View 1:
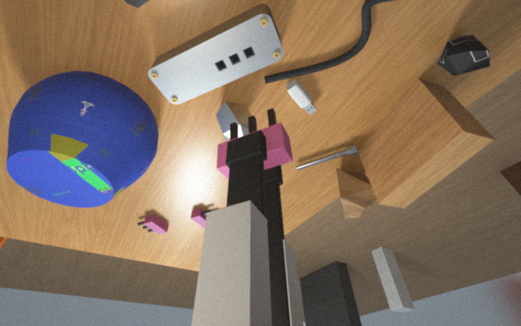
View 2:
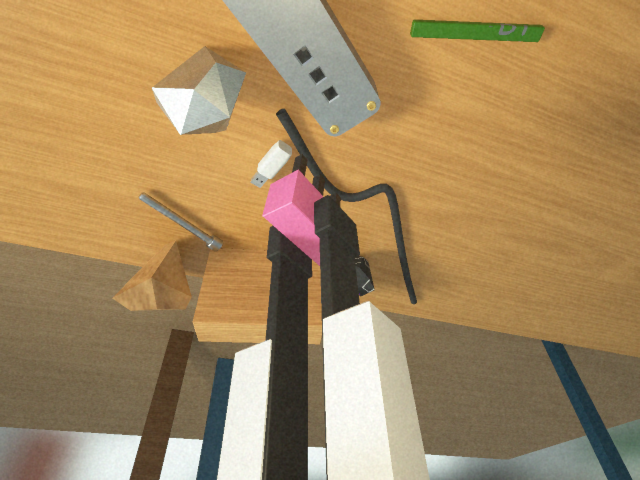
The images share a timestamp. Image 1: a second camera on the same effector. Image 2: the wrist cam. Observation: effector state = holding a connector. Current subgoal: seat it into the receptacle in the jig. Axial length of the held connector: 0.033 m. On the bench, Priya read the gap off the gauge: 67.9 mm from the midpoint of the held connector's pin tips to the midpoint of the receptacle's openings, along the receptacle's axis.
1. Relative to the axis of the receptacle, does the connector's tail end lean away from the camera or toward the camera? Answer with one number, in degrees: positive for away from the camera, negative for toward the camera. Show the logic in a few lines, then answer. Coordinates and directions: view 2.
Leading end at (319, 178)
30 mm back along its center line: (311, 233)
If it were straight, that would be at (320, 230)
The difference has a component of 3.1 px away from the camera
At about 1.92 px/mm, that's 3.1 / 1.92 = 1.6 mm
Its tail end leans asin(1.6 / 30) = 3° that way, so its leading end points toward the camera
Answer: 3
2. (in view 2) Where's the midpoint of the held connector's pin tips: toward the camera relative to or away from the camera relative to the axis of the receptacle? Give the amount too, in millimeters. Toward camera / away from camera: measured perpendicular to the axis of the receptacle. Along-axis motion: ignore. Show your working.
View 2: leading end at (319, 178), receptacle at (317, 76)
View 1: leading end at (252, 118), receptacle at (234, 59)
Let g be the gap along the axis, d the offset away from view 2's camera, and s the offset to the right in view 2
s ≈ -1.1 mm
In view 2 it looks 38.8 mm out along the axis: 0.39 g + 0.92 d + 0.01 s = 38.8
In view 1 it looks 30.2 mm out along the axis: 0.43 g - 0.01 d - 0.9 s = 30.2
Solving: g = 68.2 mm, d = 13.3 mm
Answer: away, 13.3 mm
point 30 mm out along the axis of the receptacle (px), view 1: (232, 79)
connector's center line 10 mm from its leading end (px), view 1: (252, 130)
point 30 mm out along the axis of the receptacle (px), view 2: (318, 103)
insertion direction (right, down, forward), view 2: [-0.02, -0.74, 0.68]
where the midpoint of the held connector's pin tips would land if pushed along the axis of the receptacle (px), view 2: (316, 101)
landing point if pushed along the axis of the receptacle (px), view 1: (252, 63)
